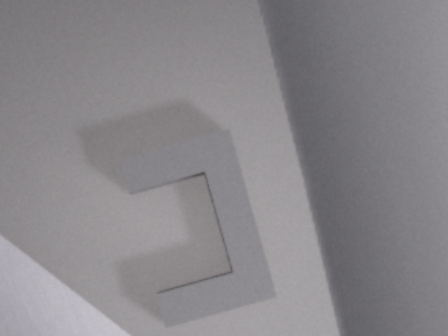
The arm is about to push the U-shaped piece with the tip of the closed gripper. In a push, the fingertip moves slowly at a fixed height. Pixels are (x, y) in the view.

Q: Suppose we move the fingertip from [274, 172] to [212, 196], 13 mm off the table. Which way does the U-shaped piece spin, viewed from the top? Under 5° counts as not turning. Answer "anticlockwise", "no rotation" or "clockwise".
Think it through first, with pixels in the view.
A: In the view, it goes mostly left.
The center of mass is at [209, 224].
The push's line passes above the center of mass.
Pushing left, above the center of mass, turns it counterclockwise.
Answer: anticlockwise
